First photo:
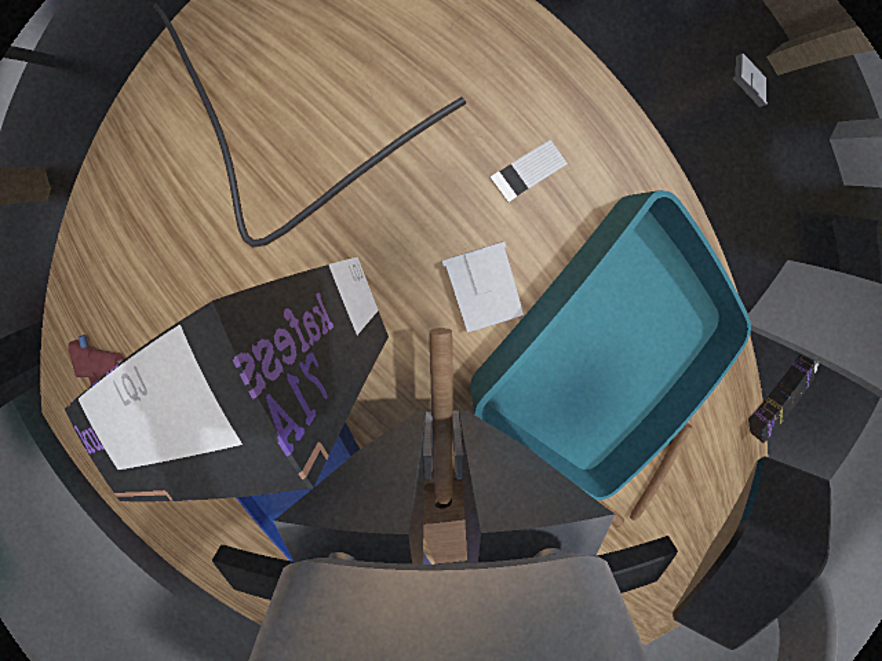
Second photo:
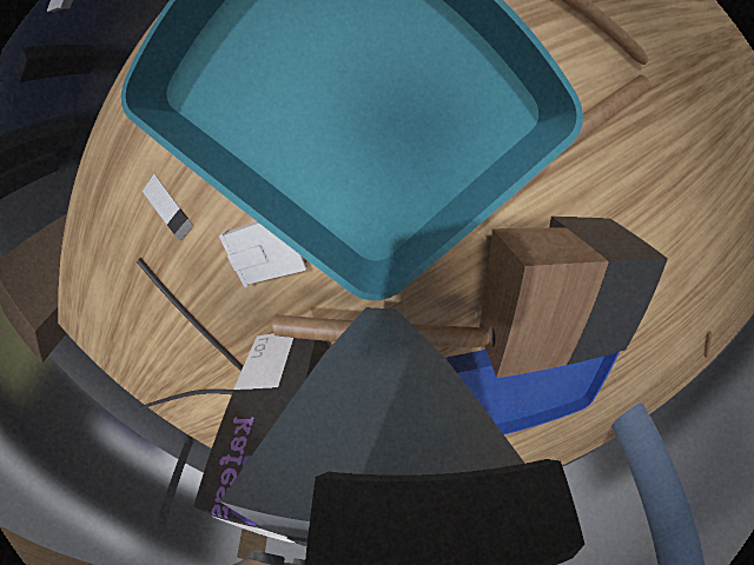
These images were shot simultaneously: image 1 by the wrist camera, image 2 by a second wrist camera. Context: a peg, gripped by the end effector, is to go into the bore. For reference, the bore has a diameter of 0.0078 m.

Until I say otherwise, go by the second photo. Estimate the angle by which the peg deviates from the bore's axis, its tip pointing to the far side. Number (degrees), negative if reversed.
+7

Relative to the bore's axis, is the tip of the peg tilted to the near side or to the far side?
Far side

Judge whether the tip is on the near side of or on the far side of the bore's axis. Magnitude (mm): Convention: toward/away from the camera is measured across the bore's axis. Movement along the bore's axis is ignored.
Near side, 1 mm

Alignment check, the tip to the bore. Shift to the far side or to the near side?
Far side

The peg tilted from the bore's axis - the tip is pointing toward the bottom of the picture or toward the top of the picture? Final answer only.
Down
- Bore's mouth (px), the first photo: (443, 502)
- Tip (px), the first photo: (443, 499)
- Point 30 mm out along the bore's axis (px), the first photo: (428, 450)
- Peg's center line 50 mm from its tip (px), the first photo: (441, 399)
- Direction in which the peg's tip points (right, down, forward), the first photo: [0.02, 0.95, 0.30]
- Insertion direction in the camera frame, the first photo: [0.19, 0.93, 0.30]
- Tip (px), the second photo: (486, 337)
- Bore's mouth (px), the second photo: (491, 336)
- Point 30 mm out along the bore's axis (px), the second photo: (411, 344)
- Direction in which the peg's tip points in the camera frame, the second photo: [1.00, 0.07, 0.03]
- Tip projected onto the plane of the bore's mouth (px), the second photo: (493, 337)
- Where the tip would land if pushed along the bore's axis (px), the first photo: (444, 503)

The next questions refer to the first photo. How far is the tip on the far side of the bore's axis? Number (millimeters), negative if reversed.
-1

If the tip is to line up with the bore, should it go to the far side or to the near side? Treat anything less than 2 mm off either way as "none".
none
